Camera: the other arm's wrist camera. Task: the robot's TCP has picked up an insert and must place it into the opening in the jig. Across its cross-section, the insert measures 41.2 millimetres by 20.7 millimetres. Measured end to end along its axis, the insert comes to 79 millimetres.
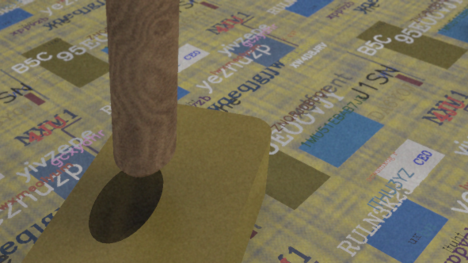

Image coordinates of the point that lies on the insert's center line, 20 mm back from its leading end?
(144, 93)
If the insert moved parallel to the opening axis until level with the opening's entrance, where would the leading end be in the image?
(150, 195)
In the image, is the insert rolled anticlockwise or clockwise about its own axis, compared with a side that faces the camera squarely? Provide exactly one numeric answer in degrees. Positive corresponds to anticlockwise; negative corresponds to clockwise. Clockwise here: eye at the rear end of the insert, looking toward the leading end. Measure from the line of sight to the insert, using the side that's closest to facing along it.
-8
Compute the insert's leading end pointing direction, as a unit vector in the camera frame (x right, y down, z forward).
[-0.03, 0.83, 0.56]
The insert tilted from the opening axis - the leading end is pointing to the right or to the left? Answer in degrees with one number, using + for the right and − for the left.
-6
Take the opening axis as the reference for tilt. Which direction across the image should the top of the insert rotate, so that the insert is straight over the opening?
Left
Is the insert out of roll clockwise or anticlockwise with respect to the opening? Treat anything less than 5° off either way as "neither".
Anticlockwise
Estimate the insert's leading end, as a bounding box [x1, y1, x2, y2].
[117, 127, 172, 176]
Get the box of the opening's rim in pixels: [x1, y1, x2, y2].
[88, 162, 163, 243]
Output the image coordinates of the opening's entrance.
(127, 200)
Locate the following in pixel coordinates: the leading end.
(145, 150)
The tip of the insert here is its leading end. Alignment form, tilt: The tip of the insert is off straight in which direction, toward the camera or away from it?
The tip is off straight by 13° toward the camera.
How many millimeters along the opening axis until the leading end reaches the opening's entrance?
21.5 mm
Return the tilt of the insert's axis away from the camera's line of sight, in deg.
64
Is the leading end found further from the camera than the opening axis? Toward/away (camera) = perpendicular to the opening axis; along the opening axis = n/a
Yes
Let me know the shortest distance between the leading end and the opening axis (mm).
8.9
